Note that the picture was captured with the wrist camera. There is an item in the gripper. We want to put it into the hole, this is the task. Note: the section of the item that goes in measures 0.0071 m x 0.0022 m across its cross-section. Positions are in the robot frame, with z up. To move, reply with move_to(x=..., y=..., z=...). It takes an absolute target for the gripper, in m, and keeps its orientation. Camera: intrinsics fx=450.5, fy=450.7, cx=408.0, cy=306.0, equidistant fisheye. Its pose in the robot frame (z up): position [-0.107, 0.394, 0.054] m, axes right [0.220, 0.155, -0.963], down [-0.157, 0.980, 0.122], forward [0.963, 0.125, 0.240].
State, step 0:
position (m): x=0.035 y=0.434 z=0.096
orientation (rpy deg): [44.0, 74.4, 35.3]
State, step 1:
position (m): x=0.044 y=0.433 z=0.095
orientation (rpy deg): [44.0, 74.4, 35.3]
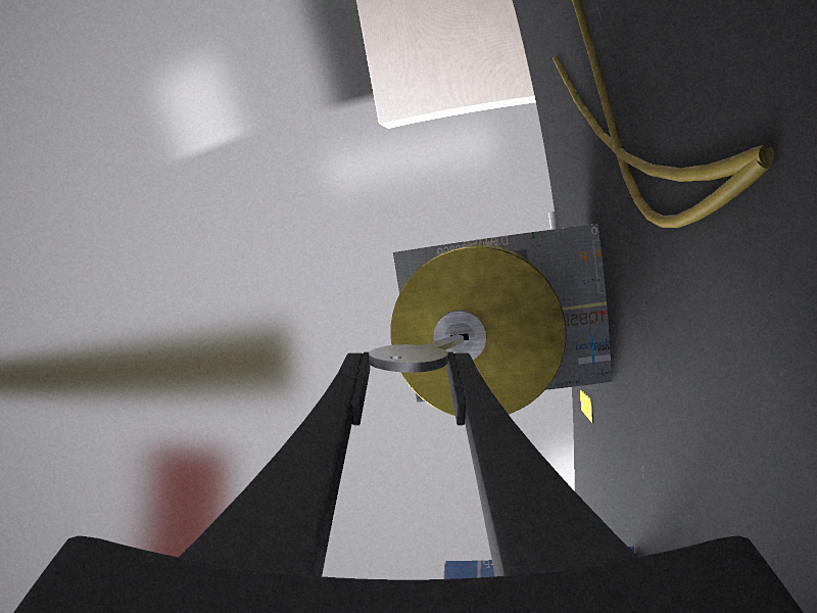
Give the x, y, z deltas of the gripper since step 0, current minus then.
x=0.009 y=-0.001 z=-0.001

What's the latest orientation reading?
[44.0, 74.4, 35.3]

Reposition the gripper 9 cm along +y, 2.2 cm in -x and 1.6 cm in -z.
move_to(x=0.022, y=0.523, z=0.079)

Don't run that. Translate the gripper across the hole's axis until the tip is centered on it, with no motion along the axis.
move_to(x=0.044, y=0.433, z=0.095)
